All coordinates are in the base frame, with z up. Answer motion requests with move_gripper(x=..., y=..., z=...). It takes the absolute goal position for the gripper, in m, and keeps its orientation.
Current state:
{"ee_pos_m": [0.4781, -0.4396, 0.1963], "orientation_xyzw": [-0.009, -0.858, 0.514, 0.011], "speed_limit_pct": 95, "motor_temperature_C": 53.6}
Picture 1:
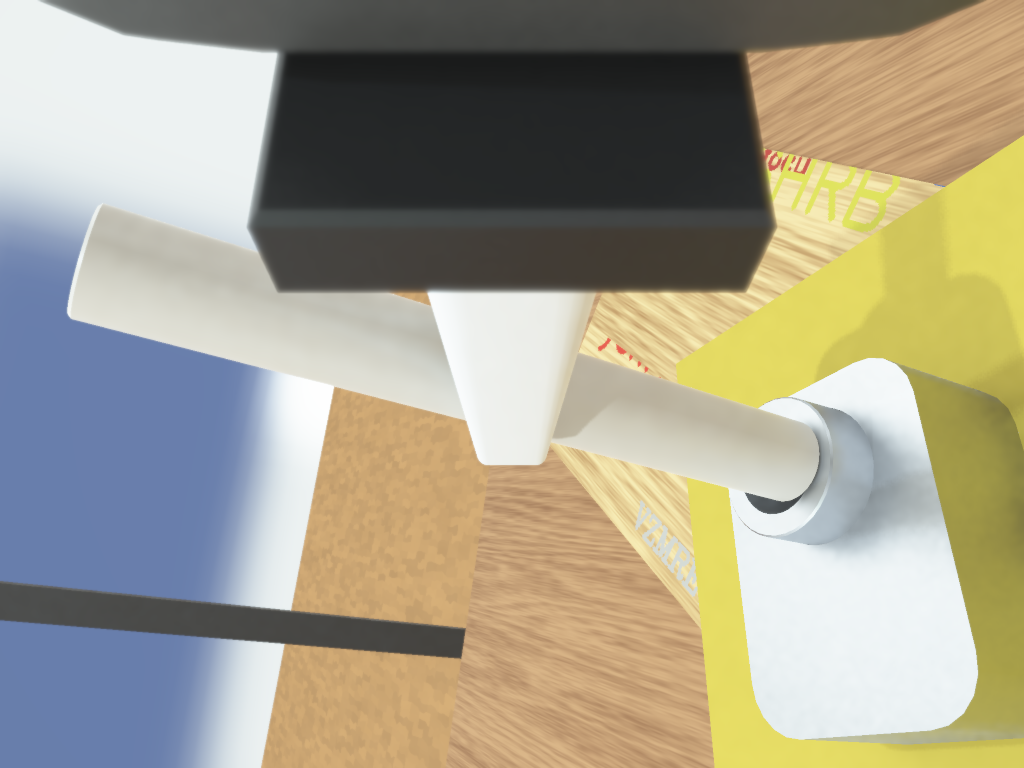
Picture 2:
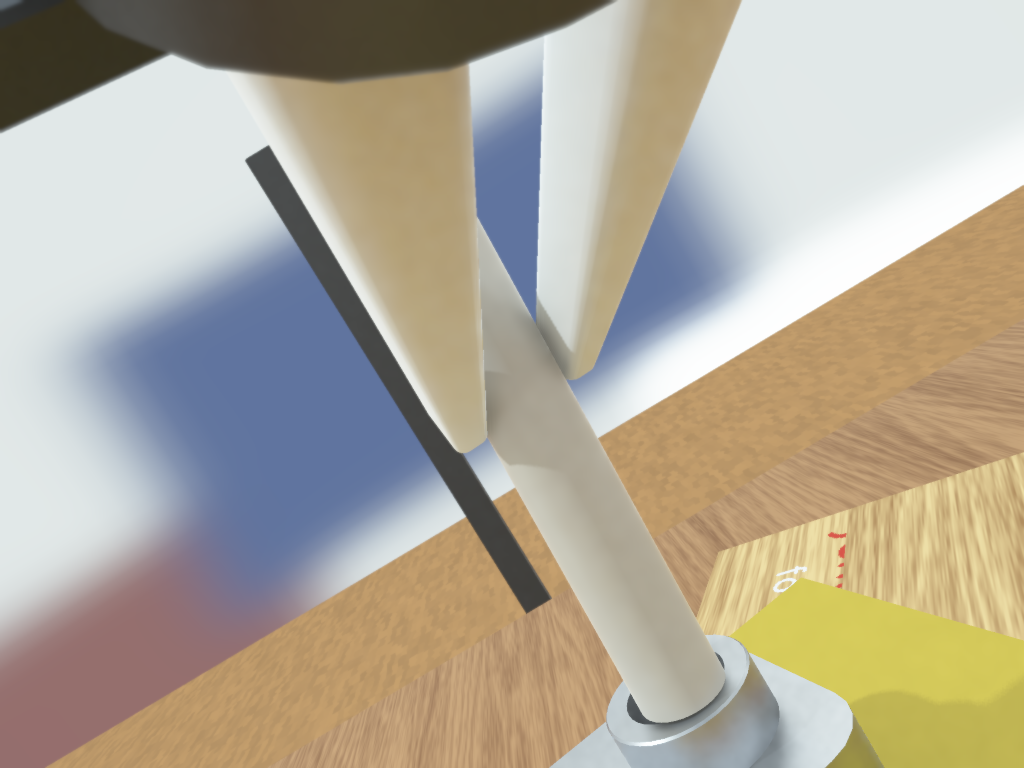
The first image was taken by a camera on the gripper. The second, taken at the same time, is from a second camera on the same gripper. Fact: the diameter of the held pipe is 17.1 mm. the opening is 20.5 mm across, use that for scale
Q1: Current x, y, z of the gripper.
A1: [0.4781, -0.4396, 0.1963]
